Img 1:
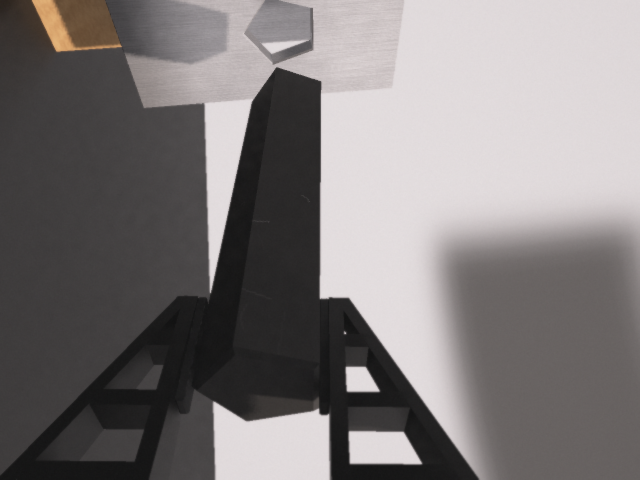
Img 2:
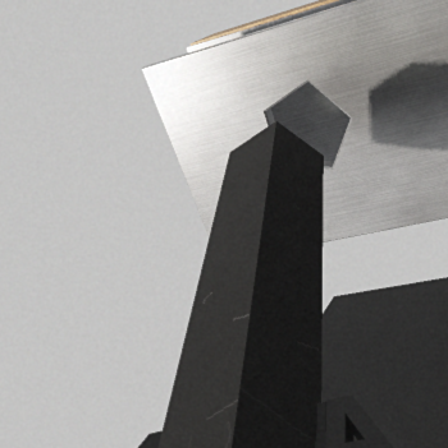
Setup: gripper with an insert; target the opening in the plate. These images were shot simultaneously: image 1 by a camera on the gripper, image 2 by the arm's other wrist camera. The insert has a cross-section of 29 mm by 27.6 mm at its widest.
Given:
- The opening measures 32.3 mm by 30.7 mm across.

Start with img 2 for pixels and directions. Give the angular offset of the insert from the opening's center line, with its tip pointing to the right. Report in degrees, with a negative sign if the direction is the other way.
-10

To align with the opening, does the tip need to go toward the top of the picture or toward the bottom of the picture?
Down

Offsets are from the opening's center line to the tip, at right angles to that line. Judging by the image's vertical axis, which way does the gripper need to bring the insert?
Down

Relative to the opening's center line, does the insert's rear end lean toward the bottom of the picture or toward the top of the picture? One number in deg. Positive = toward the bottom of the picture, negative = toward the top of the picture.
9

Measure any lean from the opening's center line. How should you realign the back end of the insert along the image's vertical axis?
Tilt it up
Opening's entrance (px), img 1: (281, 31)
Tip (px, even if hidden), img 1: (290, 100)
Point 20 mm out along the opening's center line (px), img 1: (285, 58)
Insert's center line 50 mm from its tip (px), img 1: (282, 173)
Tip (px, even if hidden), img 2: (277, 165)
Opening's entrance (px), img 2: (307, 129)
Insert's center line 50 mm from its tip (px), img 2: (266, 257)
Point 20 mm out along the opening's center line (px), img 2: (295, 144)
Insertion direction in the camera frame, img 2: [0.18, -0.54, 0.82]
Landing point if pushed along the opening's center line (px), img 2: (307, 127)
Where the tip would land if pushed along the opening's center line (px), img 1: (281, 33)

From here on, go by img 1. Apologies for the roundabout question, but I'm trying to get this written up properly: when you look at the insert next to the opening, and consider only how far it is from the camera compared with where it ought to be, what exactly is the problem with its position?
It's too far from the camera

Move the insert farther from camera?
No
